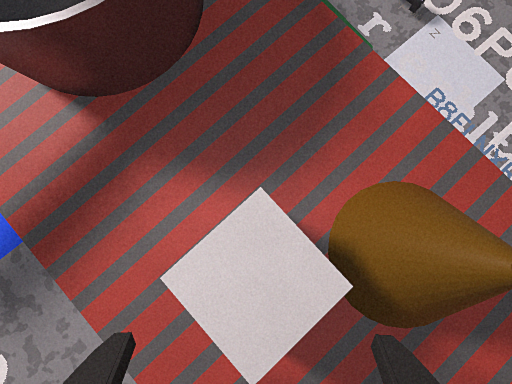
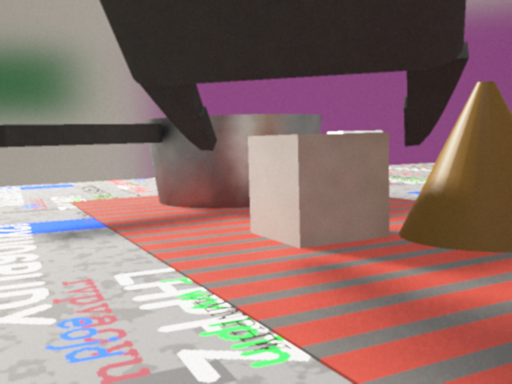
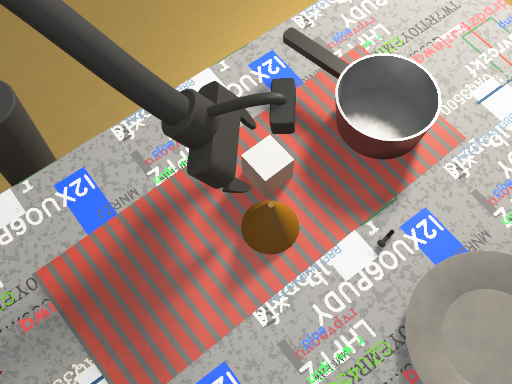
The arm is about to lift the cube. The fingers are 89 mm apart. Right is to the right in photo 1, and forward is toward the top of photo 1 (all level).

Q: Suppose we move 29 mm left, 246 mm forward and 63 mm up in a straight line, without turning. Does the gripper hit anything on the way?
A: No
